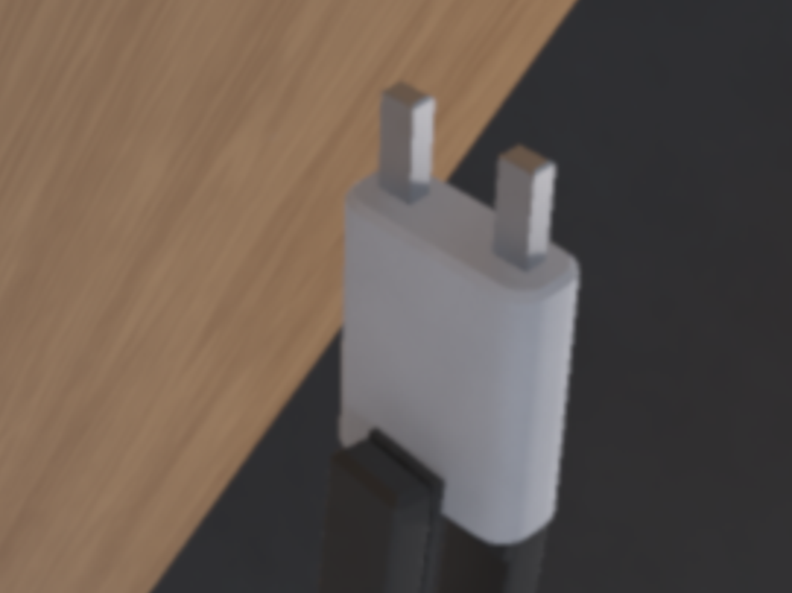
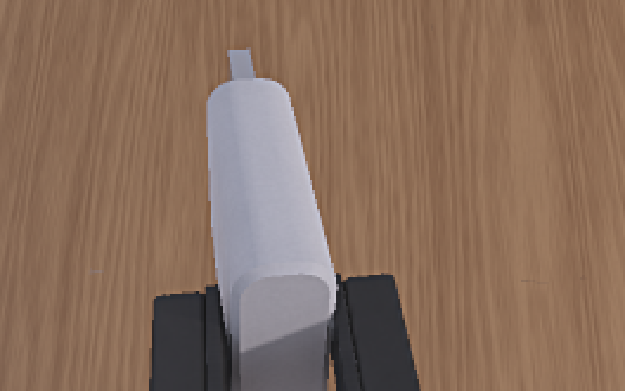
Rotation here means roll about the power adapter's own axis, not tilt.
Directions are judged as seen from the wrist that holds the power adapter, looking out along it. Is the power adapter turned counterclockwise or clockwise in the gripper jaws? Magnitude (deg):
5° clockwise
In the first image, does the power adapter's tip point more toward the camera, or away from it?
toward
